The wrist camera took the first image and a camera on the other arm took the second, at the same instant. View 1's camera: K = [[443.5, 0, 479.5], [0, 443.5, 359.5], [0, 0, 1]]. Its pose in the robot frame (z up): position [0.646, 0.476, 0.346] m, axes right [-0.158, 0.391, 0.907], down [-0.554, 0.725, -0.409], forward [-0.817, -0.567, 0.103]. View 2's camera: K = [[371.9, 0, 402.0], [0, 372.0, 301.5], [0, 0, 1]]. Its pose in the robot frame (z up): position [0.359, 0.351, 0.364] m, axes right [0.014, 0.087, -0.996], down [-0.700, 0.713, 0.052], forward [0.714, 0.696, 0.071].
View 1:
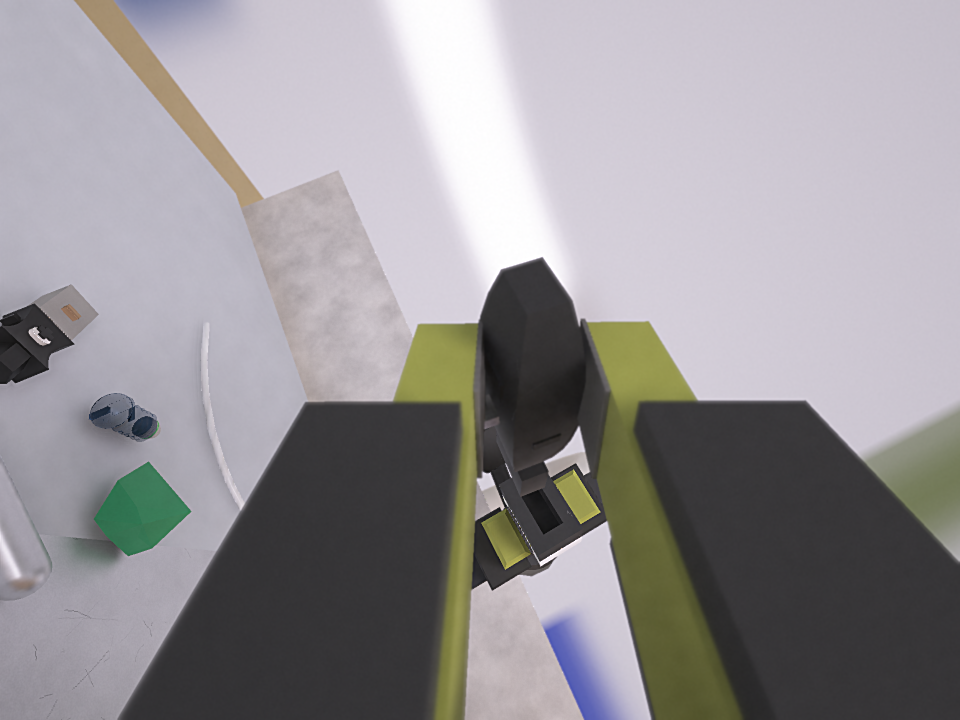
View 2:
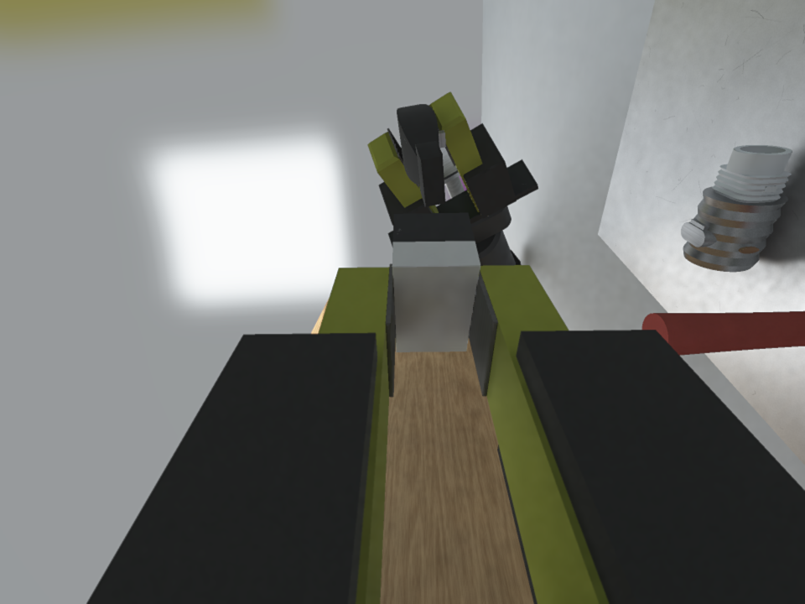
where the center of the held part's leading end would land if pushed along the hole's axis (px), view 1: (527, 504)
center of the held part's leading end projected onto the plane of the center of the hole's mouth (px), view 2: (442, 251)
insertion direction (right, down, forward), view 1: [0.14, 0.56, 0.82]
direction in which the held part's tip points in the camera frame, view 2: [0.09, 0.66, -0.74]
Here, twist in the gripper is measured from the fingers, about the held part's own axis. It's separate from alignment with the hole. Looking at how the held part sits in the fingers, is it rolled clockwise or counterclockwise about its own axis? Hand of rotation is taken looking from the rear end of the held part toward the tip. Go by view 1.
counterclockwise
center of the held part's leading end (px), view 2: (433, 182)
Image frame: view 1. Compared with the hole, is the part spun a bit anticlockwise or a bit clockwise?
clockwise
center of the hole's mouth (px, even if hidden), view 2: (429, 259)
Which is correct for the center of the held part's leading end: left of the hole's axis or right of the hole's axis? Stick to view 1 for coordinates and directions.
left
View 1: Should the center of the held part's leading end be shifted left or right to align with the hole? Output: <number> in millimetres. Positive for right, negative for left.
+5
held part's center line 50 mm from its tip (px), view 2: (418, 140)
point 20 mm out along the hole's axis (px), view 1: (537, 490)
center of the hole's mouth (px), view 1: (539, 505)
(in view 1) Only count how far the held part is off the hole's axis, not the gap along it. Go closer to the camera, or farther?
Closer.
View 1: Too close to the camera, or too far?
Too far.
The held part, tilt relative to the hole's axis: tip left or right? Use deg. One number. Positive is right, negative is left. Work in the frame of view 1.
-6
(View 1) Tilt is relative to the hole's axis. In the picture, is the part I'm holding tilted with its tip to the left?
Yes
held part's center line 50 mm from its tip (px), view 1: (526, 390)
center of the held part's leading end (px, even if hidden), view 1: (519, 464)
